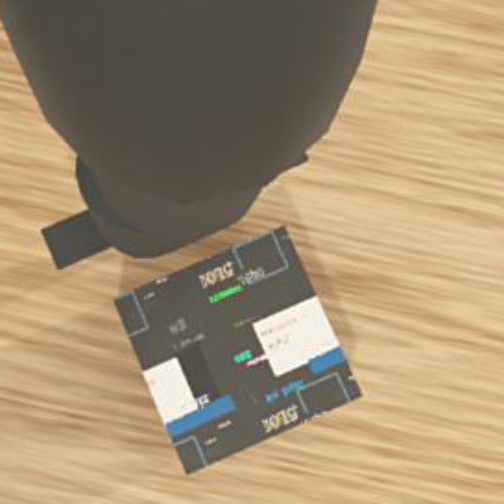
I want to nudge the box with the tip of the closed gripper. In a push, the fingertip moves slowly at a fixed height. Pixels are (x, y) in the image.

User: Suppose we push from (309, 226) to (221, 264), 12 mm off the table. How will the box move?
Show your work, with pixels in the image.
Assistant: In the image, it goes mostly left.
The center of mass is at (231, 347).
The push's line passes above the center of mass.
Pushing left, above the center of mass, turns it counterclockwise.
Answer: It slides, and turns counterclockwise by about 30° (seen from above).
